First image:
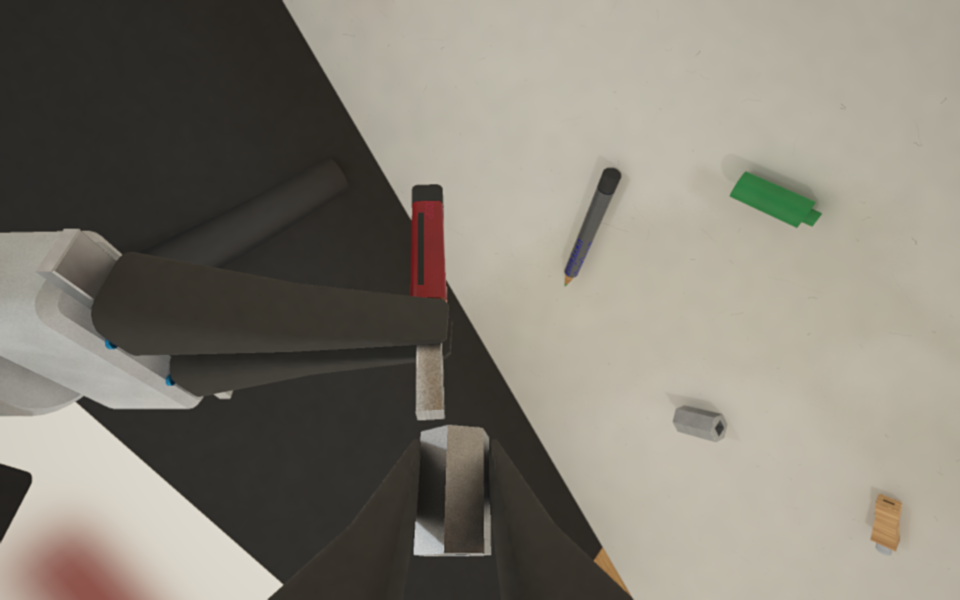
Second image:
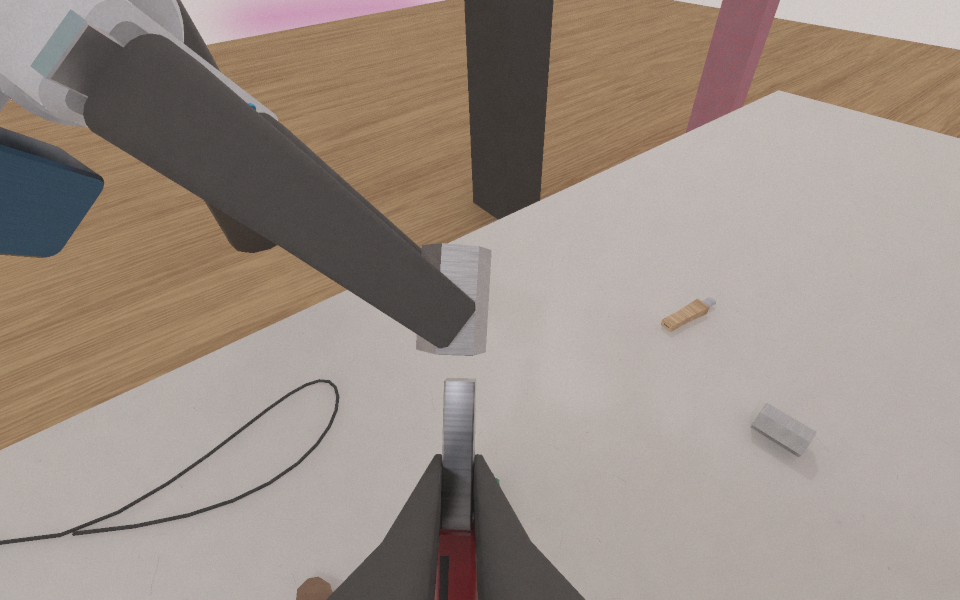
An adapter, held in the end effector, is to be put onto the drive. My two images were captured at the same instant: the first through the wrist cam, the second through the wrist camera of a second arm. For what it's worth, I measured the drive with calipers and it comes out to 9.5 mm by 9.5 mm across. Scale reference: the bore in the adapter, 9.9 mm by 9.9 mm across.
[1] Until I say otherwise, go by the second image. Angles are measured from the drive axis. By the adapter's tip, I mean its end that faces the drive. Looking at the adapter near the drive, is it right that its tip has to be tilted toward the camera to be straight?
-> Yes

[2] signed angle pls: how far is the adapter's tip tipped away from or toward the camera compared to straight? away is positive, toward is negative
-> +4°

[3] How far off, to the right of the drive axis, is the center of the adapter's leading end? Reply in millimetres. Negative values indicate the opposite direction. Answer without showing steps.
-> -3.3

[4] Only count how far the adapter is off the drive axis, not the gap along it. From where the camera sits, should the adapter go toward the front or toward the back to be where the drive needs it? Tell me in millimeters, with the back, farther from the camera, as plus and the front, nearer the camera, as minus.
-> -8.8 mm

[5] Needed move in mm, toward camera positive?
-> 8.8 mm

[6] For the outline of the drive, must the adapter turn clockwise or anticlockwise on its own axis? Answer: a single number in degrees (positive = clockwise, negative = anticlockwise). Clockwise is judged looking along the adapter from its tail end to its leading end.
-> +12

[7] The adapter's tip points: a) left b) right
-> a

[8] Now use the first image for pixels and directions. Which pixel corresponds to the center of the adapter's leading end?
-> (455,434)

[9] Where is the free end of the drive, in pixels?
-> (430,415)

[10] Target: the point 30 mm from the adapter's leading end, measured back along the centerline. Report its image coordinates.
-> (453,536)

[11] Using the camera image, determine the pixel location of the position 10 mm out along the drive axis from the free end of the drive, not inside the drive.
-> (430,444)

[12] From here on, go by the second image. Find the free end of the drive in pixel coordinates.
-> (460,379)

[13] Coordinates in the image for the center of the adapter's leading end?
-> (451,351)

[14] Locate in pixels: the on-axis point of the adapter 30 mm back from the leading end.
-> (456,261)

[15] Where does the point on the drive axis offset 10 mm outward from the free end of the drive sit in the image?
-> (461,347)

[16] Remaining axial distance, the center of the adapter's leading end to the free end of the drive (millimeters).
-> 8.3 mm

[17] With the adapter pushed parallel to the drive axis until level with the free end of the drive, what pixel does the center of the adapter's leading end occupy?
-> (450,376)

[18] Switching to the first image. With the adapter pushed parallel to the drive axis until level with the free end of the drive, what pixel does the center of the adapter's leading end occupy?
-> (454,409)
